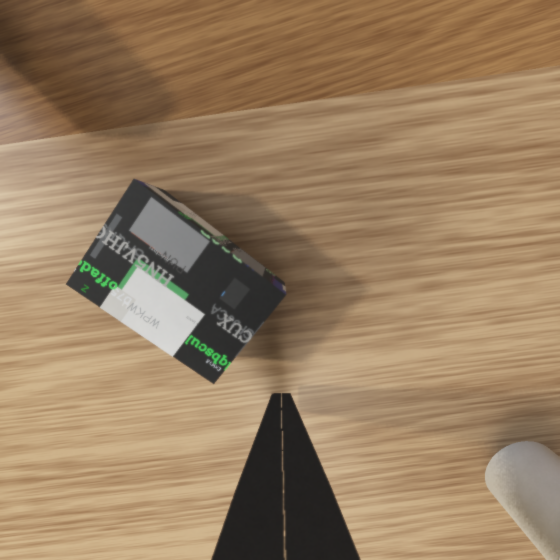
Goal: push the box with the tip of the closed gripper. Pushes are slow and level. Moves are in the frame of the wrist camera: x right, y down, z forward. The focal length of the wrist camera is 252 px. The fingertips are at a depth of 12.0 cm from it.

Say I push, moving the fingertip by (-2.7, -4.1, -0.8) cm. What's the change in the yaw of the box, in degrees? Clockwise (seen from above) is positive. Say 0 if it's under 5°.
0

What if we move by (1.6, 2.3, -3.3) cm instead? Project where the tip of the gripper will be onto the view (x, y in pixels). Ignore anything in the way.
(327, 516)

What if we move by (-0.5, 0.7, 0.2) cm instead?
(271, 418)
